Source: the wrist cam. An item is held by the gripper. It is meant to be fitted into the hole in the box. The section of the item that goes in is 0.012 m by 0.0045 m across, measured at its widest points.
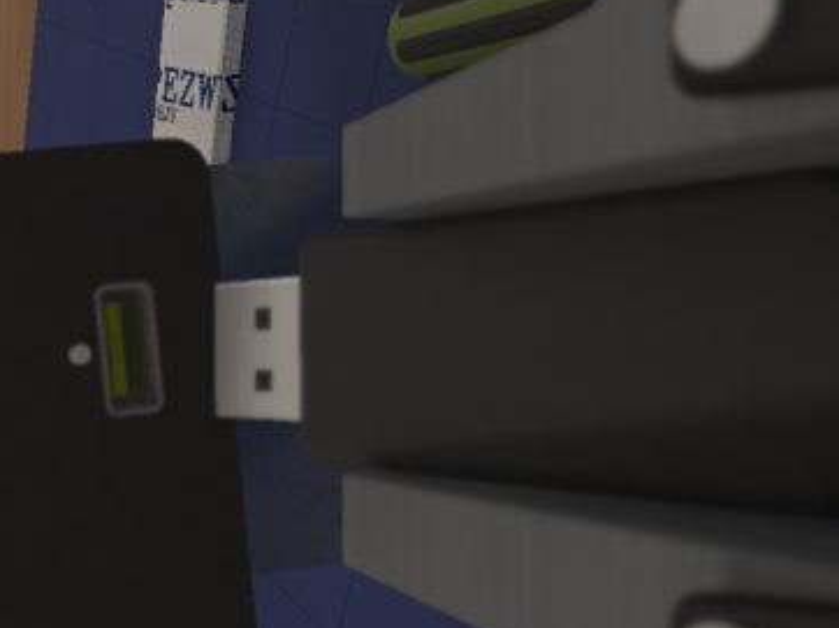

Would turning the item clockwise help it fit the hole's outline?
No.

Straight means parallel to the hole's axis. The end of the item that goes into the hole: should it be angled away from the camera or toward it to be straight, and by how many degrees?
Away from the camera, 10°

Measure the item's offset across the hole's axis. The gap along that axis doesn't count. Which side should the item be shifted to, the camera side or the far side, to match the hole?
The camera side, 2.1 mm.

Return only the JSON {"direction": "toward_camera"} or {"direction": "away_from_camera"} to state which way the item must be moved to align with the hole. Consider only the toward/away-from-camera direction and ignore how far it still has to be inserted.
{"direction": "toward_camera"}
